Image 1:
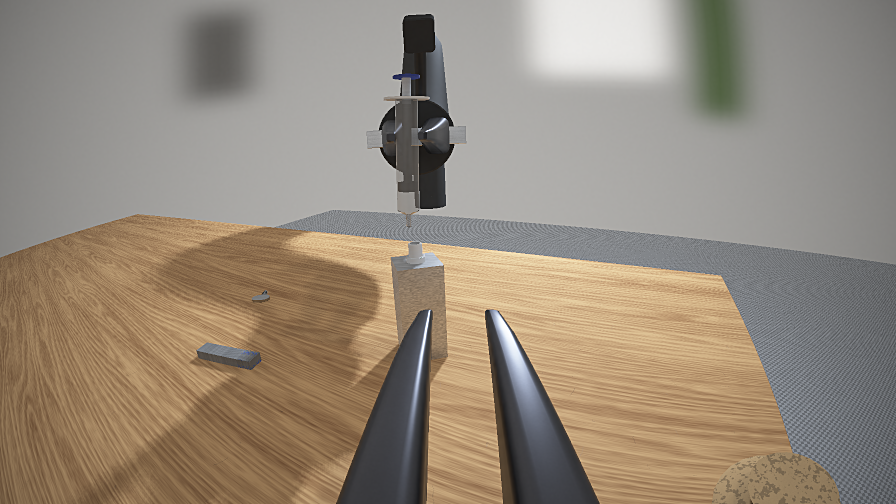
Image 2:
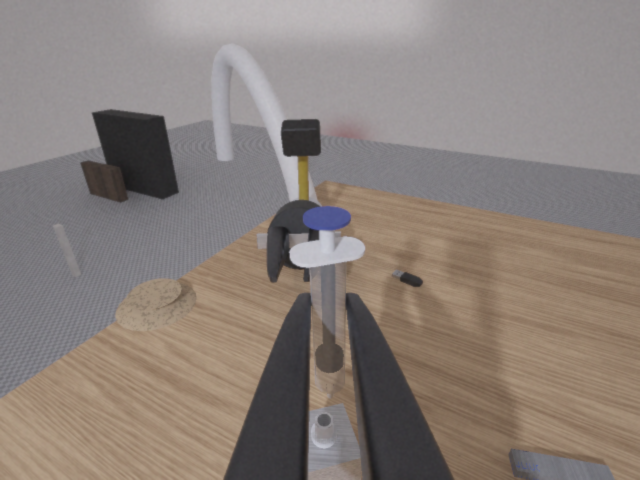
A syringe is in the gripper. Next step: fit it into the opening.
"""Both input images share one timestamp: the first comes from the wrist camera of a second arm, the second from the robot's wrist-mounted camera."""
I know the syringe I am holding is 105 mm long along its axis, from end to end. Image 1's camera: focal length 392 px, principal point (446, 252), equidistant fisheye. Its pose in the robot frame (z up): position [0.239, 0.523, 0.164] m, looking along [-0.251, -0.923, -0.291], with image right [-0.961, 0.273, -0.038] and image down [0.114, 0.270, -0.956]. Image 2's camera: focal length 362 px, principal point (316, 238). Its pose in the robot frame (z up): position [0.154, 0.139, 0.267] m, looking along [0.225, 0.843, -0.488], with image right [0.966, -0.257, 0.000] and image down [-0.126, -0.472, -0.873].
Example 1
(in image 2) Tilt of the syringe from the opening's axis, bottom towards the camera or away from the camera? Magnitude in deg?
0°
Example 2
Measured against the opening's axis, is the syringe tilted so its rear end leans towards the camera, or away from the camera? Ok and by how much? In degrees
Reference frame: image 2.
0°
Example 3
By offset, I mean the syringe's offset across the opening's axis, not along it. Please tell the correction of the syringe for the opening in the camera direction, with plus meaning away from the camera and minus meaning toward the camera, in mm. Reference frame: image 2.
-4.7 mm
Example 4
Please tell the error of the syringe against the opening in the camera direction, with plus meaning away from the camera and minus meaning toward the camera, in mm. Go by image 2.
+4.7 mm
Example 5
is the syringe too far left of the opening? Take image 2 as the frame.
no
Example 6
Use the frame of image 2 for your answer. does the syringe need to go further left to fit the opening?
yes
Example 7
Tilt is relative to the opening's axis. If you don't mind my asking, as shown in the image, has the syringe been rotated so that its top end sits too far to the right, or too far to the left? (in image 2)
Its top end sits 2° too far to the left.
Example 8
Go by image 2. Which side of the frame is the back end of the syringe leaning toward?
Left
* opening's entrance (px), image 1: (414, 243)
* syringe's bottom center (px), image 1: (409, 226)
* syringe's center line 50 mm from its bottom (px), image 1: (407, 155)
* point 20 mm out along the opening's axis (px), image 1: (413, 215)
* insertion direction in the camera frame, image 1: [0.04, 0.96, 0.29]
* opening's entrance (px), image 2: (324, 420)
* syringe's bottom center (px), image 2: (330, 396)
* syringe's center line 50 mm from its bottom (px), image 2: (328, 323)
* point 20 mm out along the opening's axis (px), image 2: (324, 395)
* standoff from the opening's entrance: 13.3 mm
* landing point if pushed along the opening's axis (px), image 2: (329, 412)
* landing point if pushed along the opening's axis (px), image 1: (410, 245)
